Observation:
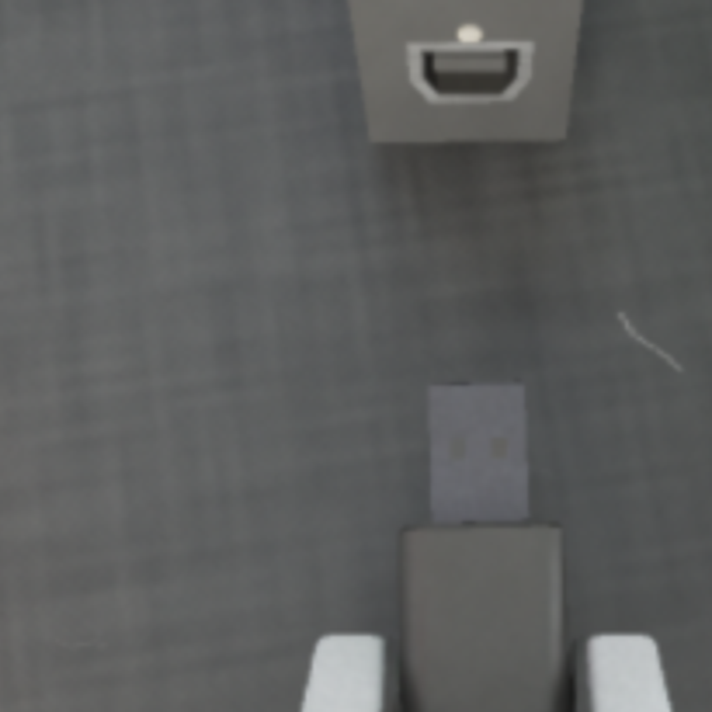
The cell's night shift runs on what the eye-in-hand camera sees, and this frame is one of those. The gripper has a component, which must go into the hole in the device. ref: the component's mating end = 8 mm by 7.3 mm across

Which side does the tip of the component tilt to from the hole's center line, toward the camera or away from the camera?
Toward
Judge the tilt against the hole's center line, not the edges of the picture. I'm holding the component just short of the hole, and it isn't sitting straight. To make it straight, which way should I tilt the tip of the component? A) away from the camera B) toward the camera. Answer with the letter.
A
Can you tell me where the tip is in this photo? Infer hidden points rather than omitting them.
(476, 390)
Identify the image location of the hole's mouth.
(470, 72)
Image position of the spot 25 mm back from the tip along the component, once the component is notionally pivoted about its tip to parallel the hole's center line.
(482, 682)
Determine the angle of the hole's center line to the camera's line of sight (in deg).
60 degrees
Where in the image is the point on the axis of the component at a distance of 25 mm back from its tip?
(484, 684)
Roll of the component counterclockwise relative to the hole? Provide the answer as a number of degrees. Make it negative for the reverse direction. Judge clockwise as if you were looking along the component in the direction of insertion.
0
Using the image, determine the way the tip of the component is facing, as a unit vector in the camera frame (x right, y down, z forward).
[-0.03, -0.99, 0.17]
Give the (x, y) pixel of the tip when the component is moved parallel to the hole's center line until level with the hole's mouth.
(471, 85)
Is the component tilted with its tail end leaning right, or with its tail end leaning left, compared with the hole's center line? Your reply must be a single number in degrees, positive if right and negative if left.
1
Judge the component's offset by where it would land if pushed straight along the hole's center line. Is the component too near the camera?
No
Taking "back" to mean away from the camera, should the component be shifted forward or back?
forward
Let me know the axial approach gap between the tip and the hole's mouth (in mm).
29 mm
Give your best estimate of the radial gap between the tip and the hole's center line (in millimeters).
2 mm
